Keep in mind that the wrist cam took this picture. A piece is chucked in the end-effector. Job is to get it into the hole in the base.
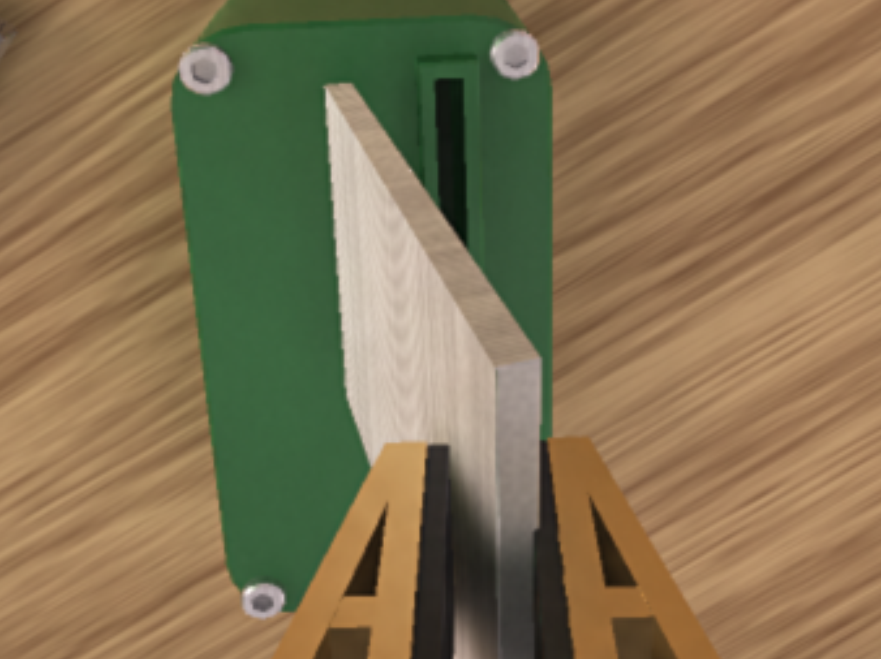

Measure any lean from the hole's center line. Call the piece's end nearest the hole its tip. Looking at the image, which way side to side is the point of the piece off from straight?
Left
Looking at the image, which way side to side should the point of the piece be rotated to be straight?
Right
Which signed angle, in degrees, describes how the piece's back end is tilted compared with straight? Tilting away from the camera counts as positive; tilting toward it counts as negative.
+2°
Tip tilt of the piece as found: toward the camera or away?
As found, the tip is tilted 2° toward the camera.
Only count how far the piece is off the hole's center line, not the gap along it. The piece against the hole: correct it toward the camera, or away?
away
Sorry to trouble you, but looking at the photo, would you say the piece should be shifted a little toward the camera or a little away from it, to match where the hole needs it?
away
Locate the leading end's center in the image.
(348, 246)
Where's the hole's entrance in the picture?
(454, 239)
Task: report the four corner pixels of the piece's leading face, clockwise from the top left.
(324, 85), (350, 82), (369, 389), (346, 394)
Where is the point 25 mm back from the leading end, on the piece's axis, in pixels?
(391, 342)
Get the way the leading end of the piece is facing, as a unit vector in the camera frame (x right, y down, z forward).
[-0.33, -0.31, 0.89]
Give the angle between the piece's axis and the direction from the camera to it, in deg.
29 deg
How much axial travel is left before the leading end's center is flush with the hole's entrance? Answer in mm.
3.0 mm
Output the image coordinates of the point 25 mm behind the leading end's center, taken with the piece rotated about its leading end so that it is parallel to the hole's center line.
(344, 342)
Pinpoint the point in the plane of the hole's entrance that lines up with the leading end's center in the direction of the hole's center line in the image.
(348, 237)
